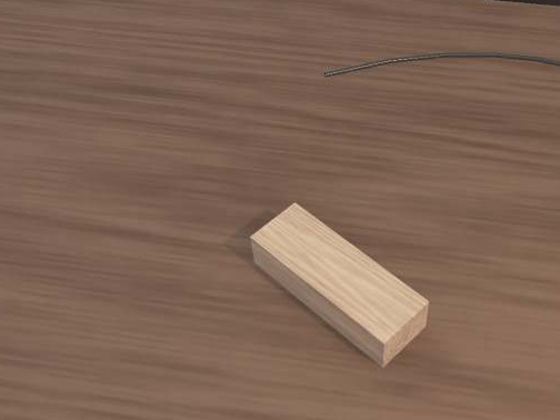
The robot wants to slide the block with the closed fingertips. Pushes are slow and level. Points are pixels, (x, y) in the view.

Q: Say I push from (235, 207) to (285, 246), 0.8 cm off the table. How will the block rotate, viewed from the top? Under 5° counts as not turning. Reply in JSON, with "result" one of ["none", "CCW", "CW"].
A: {"result": "none"}
